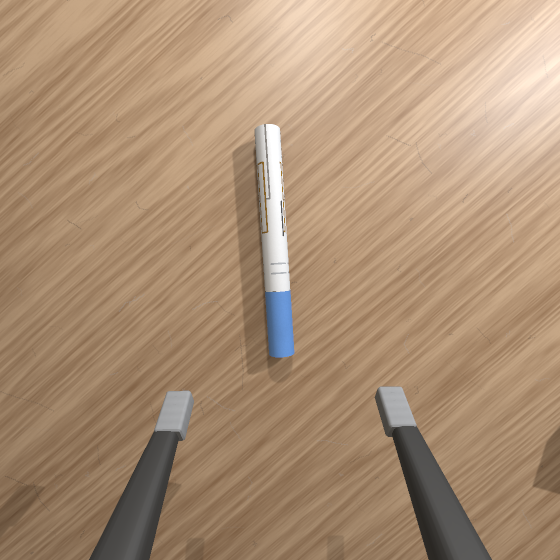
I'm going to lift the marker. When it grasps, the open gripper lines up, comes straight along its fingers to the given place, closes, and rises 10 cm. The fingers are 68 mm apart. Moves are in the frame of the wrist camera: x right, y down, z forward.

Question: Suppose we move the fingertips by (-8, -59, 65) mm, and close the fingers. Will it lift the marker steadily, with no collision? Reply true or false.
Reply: false
